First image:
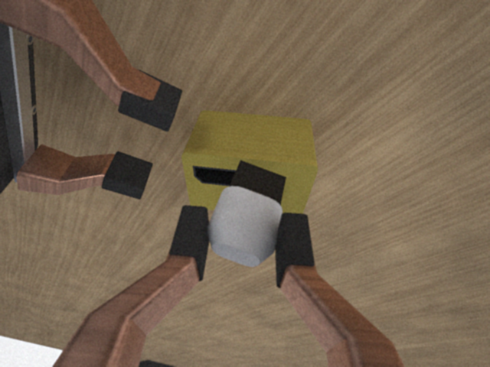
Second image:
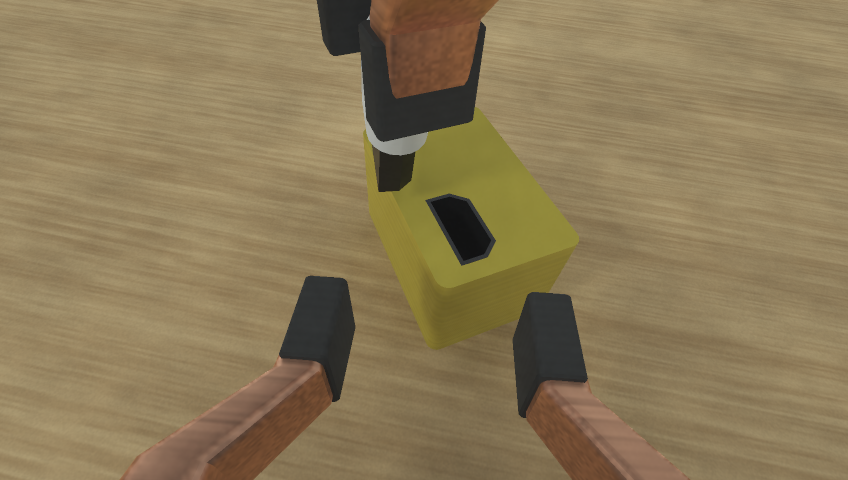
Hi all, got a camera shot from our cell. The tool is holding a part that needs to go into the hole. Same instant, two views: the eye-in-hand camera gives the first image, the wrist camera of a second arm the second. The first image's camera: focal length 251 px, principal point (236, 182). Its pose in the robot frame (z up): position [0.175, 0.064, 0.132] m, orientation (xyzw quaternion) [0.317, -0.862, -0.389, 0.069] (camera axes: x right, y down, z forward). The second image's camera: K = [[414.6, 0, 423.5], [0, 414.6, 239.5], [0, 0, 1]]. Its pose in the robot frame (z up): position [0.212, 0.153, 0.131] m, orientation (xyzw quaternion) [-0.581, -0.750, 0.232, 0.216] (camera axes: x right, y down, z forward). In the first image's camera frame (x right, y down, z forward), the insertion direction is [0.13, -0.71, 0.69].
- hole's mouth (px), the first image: (216, 176)
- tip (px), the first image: (260, 175)
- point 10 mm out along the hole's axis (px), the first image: (213, 190)
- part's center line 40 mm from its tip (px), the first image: (236, 252)
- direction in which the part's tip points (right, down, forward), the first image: [0.27, -0.69, 0.67]
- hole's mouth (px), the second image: (462, 225)
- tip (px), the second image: (390, 160)
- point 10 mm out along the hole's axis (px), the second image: (467, 201)
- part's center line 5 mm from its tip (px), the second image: (391, 148)
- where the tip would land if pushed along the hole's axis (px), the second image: (391, 183)
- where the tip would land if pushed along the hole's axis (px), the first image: (261, 162)
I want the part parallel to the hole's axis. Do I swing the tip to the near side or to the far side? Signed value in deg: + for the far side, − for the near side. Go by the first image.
1
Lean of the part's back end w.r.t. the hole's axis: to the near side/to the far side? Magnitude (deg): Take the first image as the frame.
far side, 1 deg
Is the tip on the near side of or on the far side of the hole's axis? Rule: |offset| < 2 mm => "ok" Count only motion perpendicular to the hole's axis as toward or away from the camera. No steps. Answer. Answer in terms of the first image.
near side
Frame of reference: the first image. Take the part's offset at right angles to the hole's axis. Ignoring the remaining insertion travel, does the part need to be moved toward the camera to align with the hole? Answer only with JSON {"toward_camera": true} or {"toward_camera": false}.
{"toward_camera": false}
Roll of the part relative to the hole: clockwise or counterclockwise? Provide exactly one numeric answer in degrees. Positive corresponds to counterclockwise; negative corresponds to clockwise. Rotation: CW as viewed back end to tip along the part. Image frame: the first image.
-12
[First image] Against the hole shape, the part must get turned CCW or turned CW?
CCW
